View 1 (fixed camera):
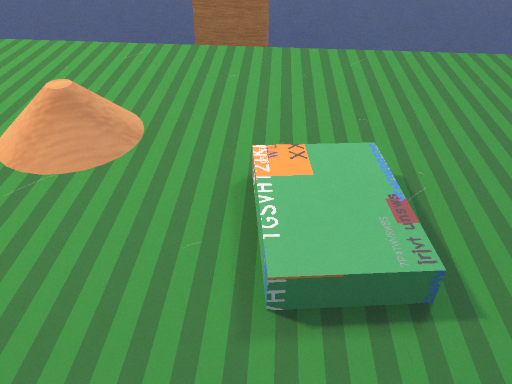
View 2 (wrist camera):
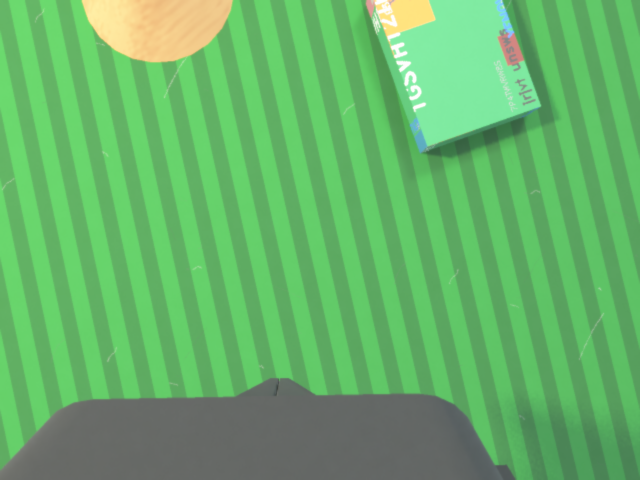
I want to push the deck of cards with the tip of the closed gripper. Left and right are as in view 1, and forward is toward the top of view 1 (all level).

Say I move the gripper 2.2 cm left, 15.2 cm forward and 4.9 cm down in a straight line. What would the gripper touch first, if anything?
Nothing
